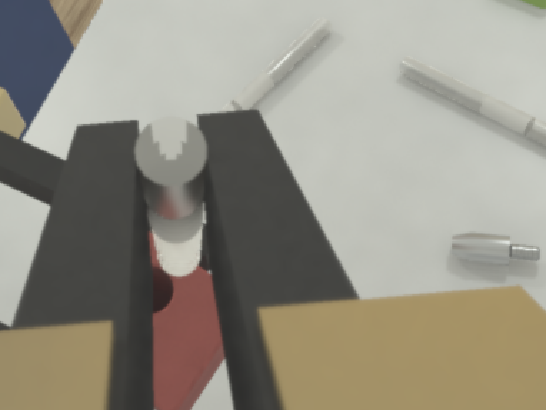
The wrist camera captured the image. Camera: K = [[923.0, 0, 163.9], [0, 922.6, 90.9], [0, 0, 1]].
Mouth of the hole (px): [149, 289]
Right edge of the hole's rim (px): [173, 289]
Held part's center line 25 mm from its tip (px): [177, 234]
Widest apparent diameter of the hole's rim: 48 px
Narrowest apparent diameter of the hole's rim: 47 px
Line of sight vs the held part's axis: 9°
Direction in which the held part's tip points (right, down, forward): [0.03, 0.32, 0.95]

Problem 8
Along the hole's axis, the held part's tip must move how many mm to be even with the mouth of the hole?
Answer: Unclear when looking along the axis: about 26 to 51 mm. A side view would settle it.

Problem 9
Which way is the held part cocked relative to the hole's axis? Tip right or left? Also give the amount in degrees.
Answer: 1° left

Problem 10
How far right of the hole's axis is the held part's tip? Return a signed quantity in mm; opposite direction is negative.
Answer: 8.7

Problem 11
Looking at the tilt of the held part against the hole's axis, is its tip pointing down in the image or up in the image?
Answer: Up

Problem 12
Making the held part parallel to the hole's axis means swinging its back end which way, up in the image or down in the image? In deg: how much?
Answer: 3° up

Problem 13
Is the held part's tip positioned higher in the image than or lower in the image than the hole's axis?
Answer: Lower
